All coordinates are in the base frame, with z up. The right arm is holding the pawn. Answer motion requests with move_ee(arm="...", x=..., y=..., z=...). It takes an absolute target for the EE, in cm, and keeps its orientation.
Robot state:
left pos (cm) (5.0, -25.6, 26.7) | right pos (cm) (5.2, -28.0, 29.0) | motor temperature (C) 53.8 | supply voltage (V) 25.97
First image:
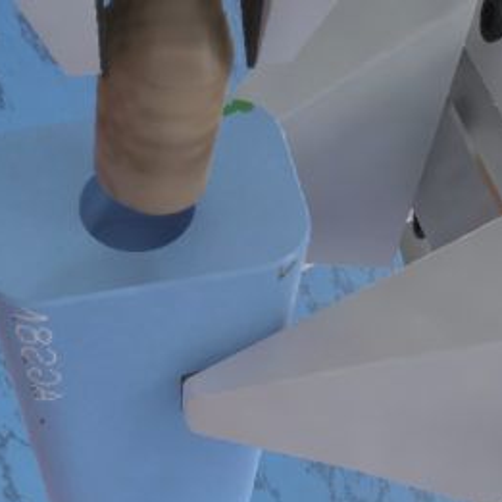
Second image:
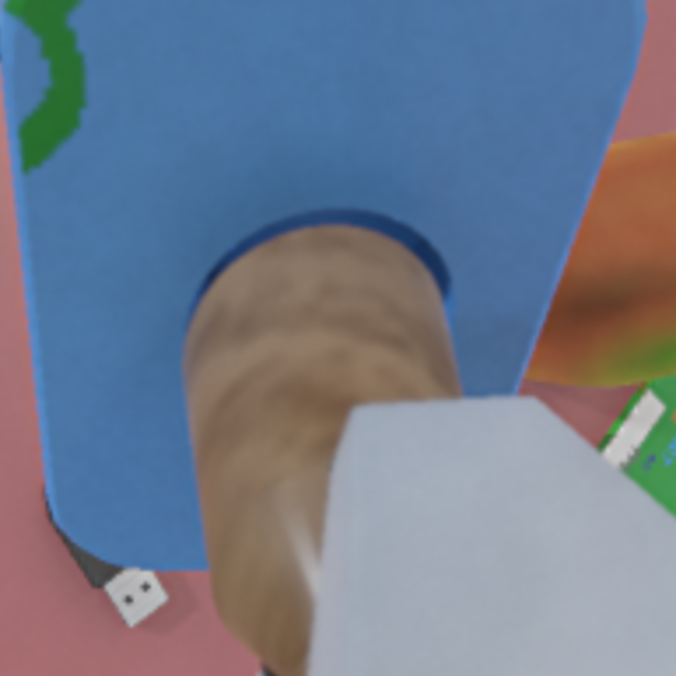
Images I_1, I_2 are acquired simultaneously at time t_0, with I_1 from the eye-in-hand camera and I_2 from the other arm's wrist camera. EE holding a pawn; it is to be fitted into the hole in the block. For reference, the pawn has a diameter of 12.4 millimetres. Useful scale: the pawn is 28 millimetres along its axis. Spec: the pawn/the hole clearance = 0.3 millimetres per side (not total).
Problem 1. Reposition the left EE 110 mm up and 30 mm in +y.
move_ee(arm="left", x=5.0, y=-22.6, z=37.7)
